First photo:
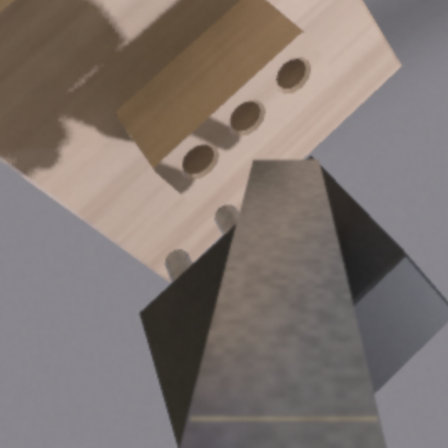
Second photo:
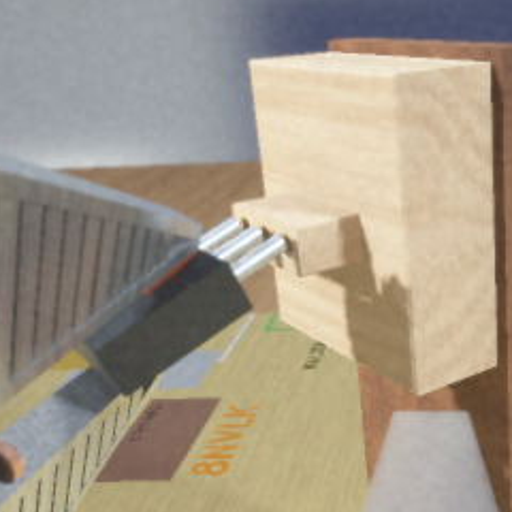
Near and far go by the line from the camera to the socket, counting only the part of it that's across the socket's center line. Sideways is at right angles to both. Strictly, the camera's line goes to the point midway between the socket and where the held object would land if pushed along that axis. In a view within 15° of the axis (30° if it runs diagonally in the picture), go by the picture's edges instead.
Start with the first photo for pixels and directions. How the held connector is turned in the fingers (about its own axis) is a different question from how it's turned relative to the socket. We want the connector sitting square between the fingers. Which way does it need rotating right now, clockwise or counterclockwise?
It needs rotating clockwise, by 29°.
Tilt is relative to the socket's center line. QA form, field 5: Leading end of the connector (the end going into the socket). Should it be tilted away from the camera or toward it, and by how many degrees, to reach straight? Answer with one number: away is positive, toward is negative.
-20°
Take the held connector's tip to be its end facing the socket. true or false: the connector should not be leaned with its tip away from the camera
true
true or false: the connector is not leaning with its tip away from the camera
false
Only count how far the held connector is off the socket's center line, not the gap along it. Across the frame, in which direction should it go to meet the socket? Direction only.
right
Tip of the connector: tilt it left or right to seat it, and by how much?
Left by 2°
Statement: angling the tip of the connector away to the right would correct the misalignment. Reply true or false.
false
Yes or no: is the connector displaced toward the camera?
No
